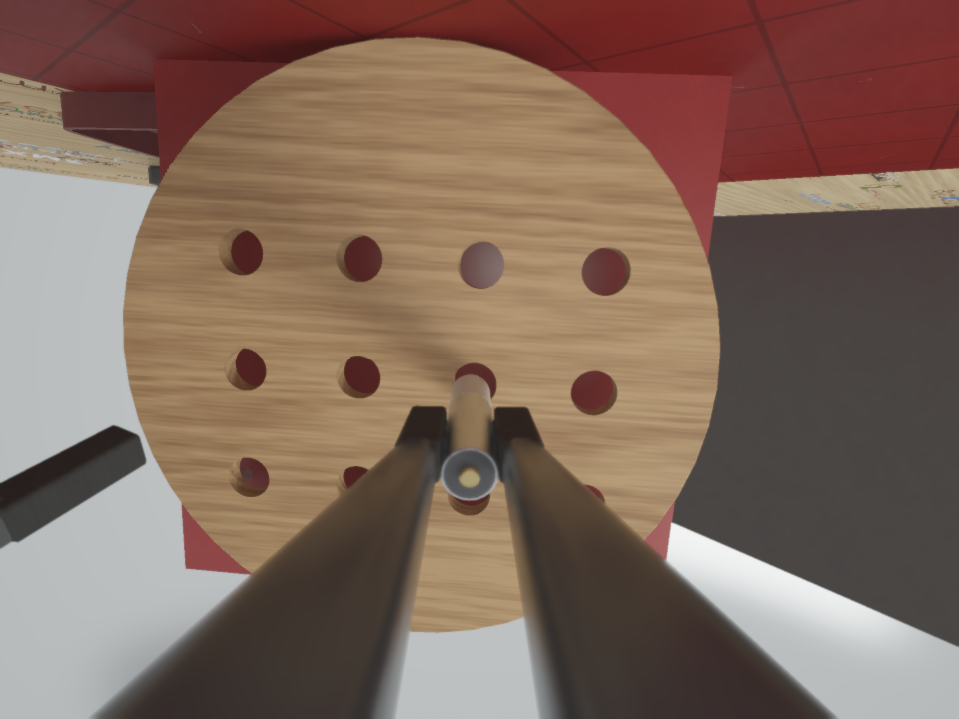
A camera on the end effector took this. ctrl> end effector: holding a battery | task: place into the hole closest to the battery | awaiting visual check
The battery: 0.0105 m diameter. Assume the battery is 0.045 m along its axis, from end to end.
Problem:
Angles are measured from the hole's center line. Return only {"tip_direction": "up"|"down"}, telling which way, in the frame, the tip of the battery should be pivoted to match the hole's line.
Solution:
{"tip_direction": "down"}
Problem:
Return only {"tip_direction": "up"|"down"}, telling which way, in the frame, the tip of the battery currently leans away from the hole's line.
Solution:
{"tip_direction": "up"}
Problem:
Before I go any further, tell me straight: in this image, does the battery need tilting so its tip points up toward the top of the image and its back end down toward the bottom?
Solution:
No
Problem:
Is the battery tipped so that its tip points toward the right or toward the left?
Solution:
Its tip points toward the left.
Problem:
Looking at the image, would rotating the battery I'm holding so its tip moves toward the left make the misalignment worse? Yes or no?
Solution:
Yes
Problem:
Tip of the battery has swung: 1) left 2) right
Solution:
1
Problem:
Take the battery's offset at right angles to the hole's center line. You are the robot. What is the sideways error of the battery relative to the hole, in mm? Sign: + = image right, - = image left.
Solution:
-0.8 mm
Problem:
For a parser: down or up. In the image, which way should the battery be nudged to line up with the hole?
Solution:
up
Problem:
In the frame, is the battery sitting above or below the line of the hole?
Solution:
Below
